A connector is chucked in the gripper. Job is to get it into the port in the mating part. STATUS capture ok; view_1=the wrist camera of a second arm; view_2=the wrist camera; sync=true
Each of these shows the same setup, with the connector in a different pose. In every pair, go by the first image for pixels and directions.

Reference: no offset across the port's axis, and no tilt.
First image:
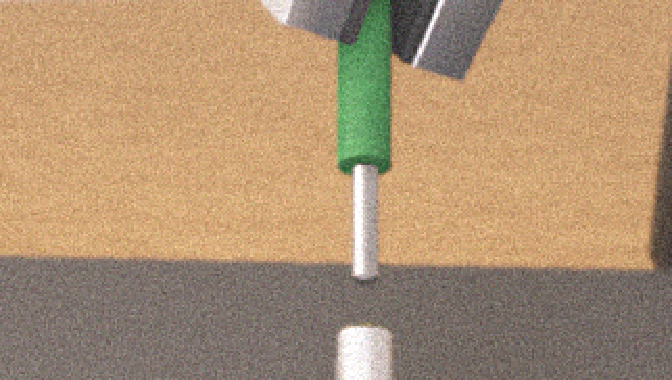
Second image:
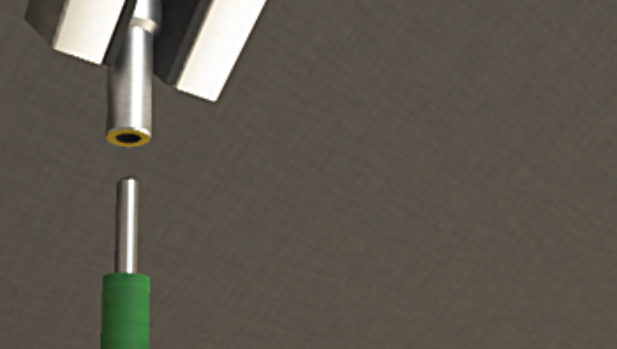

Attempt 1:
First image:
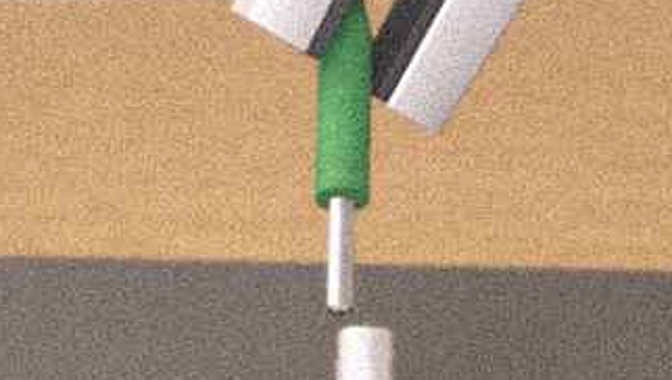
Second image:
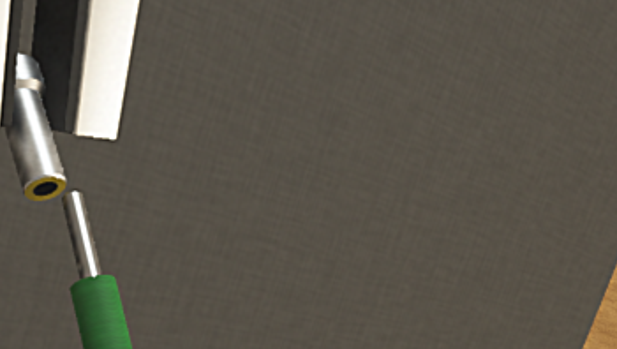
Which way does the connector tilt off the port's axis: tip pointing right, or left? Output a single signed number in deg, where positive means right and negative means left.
-1

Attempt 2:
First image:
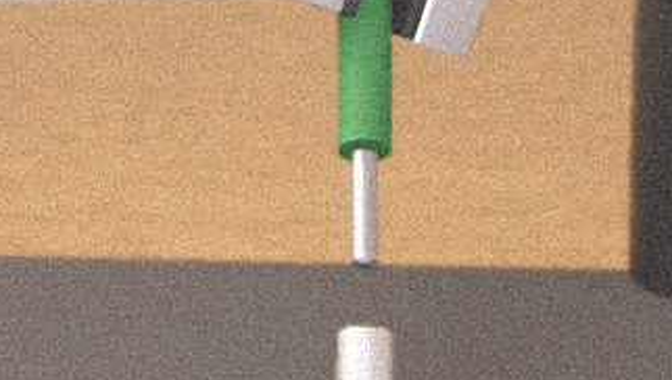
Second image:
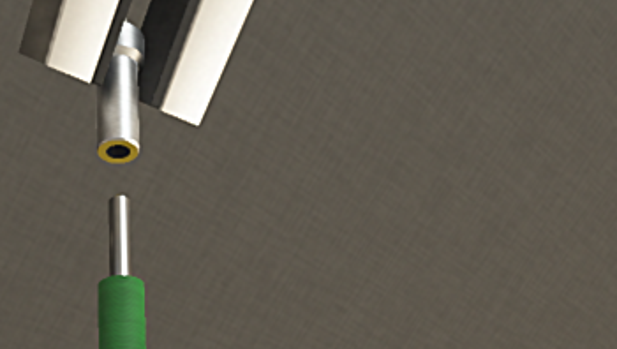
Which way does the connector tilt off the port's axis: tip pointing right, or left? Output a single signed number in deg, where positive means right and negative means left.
0
